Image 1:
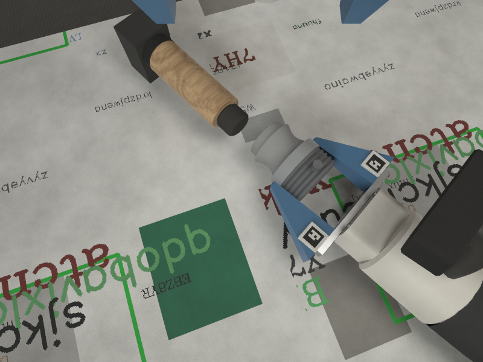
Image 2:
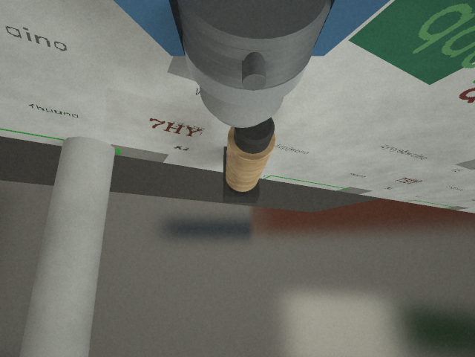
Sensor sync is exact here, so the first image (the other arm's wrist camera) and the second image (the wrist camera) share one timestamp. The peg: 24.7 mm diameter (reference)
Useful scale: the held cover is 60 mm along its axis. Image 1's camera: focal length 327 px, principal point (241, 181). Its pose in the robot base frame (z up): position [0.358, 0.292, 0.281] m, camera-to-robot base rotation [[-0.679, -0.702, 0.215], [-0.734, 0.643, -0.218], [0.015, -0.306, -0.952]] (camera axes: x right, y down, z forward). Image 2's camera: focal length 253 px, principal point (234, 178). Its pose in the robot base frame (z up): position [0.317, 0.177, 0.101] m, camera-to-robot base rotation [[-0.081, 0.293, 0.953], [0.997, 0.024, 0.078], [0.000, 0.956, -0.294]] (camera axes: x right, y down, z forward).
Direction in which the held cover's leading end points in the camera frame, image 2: [-0.05, 0.29, 0.95]
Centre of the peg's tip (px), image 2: (255, 124)
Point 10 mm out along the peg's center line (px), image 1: (248, 134)
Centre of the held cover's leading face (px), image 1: (264, 136)
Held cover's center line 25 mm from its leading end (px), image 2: (245, 64)
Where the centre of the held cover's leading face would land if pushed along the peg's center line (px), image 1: (248, 121)
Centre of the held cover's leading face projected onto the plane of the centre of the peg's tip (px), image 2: (238, 118)
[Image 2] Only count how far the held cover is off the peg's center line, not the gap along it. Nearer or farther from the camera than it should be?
farther
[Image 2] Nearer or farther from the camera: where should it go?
nearer
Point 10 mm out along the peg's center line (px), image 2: (257, 115)
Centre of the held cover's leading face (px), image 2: (241, 98)
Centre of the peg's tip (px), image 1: (240, 126)
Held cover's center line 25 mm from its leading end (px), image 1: (285, 155)
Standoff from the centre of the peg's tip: 21 mm
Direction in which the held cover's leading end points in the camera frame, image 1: [-0.70, -0.68, 0.21]
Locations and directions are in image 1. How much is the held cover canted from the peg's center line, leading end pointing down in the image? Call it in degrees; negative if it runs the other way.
0
